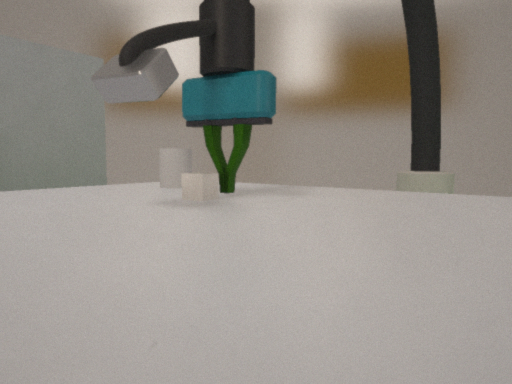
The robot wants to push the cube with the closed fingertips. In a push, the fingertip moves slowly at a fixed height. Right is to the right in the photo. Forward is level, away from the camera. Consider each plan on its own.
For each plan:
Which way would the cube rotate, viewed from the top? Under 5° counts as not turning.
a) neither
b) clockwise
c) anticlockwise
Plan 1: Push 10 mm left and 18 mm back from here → b
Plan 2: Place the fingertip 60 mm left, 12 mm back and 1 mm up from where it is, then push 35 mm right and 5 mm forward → b
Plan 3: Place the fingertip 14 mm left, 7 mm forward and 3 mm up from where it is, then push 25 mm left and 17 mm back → c
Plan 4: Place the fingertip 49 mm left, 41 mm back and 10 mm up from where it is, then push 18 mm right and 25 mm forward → b
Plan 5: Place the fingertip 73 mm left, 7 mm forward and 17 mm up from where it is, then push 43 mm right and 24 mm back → a
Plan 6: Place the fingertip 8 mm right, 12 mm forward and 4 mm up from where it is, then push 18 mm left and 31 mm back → b
